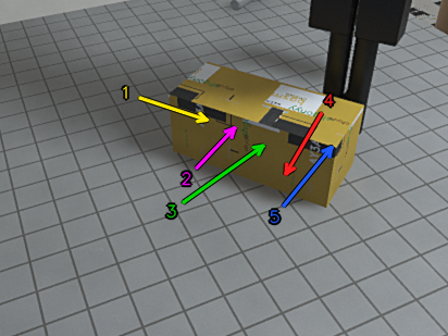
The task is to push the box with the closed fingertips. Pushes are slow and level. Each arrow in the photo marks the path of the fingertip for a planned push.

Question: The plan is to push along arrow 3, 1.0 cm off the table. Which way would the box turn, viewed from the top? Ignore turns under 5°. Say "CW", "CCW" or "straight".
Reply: straight
